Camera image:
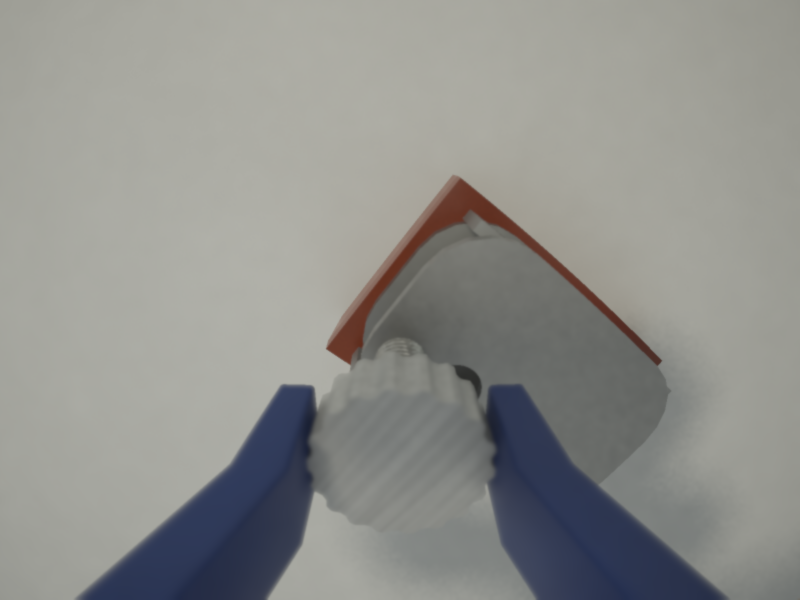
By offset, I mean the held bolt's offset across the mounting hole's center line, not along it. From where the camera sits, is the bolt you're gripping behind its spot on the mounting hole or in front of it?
In front
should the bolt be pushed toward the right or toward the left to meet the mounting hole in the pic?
toward the right
